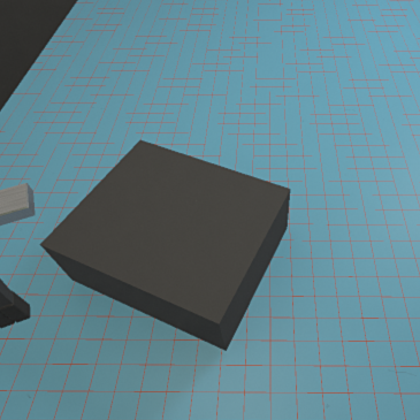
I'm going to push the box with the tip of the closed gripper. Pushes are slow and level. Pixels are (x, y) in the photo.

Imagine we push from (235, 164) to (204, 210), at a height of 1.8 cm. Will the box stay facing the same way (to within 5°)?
Yes.
